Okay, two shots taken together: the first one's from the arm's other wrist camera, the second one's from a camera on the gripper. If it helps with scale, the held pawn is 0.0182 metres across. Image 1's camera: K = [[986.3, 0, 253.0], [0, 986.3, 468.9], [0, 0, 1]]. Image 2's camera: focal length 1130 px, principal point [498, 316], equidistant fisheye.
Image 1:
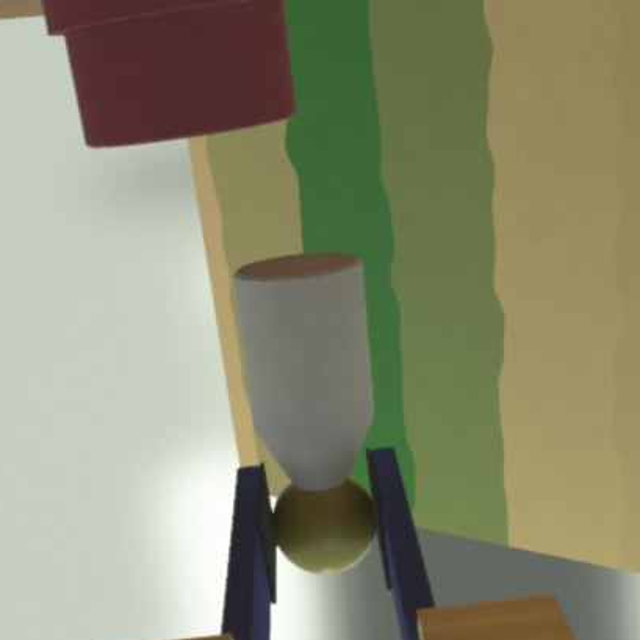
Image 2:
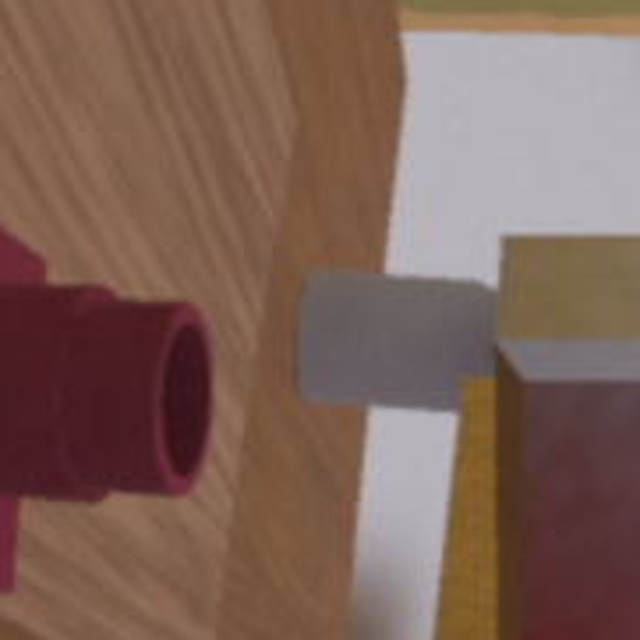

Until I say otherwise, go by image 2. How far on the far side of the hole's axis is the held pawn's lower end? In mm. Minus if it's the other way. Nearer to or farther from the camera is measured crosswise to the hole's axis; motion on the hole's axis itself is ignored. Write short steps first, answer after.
Image 2: leading end at [308, 335], hole at [187, 399]
Image 1: leading end at [297, 263], hole at [191, 130]
Let g be the gap along the axis, d the offset away from image 2's camera, and s the offset downward in image 2
s ≈ -9.9 mm
In image 2 it looks 16.3 mm out along the axis: 0.95 g + 0.31 d + 0.01 s = 16.3
In image 1 it looks 19.7 mm out along the axis: 1.0 g - 0.05 d + 0.02 s = 19.7
Solving: g = 19.5 mm, d = -7.0 mm
Final answer: -7.0

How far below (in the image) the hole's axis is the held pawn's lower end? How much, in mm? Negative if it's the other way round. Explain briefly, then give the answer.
Leading end at [308, 335], hole at [187, 399]
Gap along the axis ≈ 19.5 mm
Pushed straight in, it lands at [174, 330]
Its miss has a component of 68.7 px toward the top of the picture
Scale that way ≈ 6.96 px/mm
Offset = 68.7 / 6.96 = 9.9 mm
Final answer: -9.9

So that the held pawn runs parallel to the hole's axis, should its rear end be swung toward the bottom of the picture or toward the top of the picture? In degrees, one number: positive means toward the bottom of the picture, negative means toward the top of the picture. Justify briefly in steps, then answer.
Leading end at [308, 335]
20 mm back along its center line: [451, 345]
If it were straight, that would be at [452, 341]
The difference has a component of 4.7 px toward the bottom of the picture
At about 7.39 px/mm, that's 4.7 / 7.39 = 0.6 mm
Its rear end leans asin(0.6 / 20) = 2° that way, so its leading end points toward the top of the picture
Final answer: -2

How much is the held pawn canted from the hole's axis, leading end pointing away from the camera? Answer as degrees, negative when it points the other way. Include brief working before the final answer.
If it were straight, the held pawn would be seen about 78° from end-on
It's seen about 77° from end-on
Its rear end leans 78 - 77 = 1° nearer to the camera, so its leading end points further from the camera
Final answer: 1
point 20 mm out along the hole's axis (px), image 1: [214, 276]
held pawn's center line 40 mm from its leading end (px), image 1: [323, 521]
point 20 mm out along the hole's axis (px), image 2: [318, 406]
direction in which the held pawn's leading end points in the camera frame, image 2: [-1.00, -0.07, 0.06]
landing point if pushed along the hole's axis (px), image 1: [278, 118]
